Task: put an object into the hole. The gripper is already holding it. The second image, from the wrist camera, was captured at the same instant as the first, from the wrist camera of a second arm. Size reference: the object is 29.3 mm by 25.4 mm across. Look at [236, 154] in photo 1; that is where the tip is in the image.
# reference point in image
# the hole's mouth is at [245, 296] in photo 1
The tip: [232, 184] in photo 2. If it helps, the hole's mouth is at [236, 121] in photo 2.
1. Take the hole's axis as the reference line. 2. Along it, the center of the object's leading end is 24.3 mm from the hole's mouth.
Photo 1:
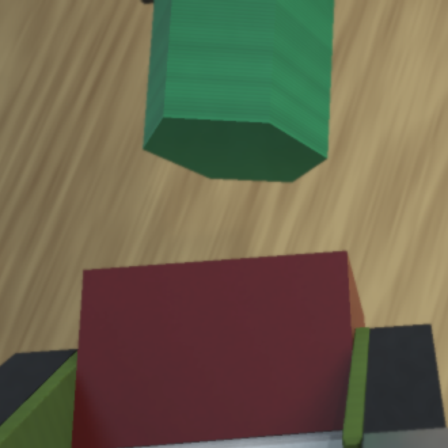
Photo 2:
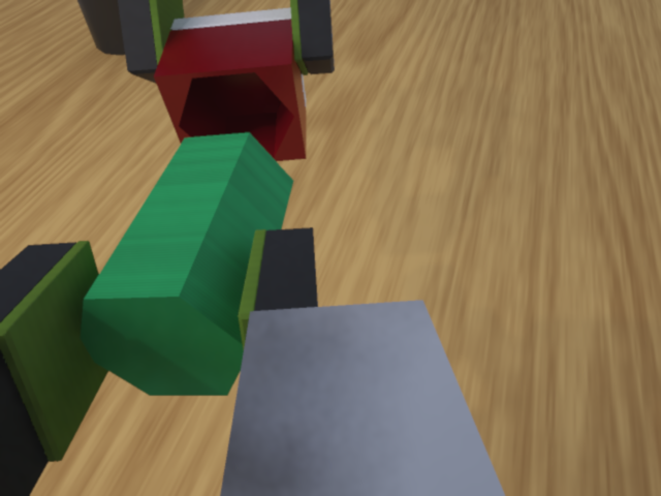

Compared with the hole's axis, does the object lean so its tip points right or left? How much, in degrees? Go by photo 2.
right, 8.9°
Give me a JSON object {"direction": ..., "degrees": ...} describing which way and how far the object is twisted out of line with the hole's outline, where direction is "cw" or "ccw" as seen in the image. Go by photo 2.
{"direction": "ccw", "degrees": 3.2}
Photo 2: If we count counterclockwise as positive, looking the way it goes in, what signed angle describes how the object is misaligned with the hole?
3.2°
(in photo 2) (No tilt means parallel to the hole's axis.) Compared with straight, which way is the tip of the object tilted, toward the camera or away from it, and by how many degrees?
Away from the camera, 7.0°
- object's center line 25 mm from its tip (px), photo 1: [244, 8]
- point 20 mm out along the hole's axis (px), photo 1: [244, 177]
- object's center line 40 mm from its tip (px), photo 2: [176, 317]
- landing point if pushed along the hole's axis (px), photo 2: [241, 120]
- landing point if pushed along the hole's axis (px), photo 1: [236, 297]
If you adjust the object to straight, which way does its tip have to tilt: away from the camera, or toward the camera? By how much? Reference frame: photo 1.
Toward the camera, 10.8 degrees
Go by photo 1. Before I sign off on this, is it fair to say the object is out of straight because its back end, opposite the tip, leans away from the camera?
No
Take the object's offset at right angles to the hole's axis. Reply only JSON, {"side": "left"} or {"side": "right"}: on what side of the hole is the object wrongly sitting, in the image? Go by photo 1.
{"side": "left"}
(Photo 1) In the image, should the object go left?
No
